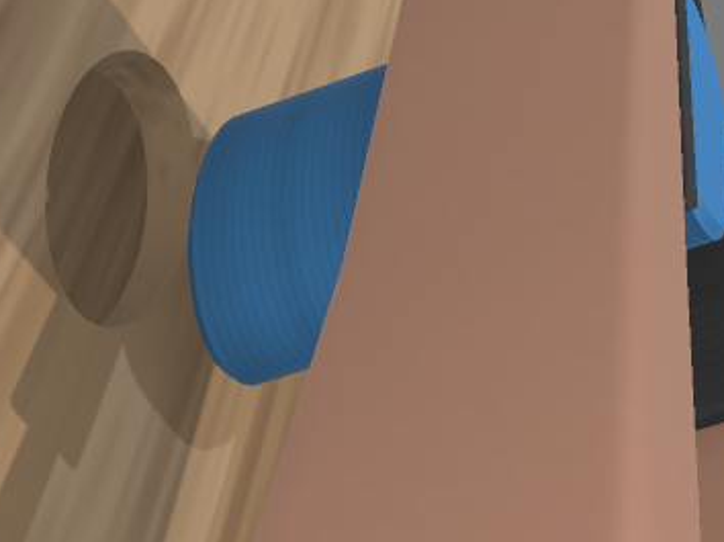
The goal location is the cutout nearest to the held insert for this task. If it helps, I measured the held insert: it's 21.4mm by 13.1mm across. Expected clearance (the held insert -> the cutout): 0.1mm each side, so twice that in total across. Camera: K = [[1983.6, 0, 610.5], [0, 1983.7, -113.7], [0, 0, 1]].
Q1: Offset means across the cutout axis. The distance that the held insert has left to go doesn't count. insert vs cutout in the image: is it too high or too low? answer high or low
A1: low

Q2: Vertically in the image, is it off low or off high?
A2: Low

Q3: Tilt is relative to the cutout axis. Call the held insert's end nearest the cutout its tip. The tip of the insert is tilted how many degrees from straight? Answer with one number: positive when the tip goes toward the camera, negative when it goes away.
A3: +5°

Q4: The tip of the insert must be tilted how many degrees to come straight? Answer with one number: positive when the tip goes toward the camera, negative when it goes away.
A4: -5°

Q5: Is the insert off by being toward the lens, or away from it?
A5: Away from the lens, 4.2 mm.

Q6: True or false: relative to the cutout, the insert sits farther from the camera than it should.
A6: True

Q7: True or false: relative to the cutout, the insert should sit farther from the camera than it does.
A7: False
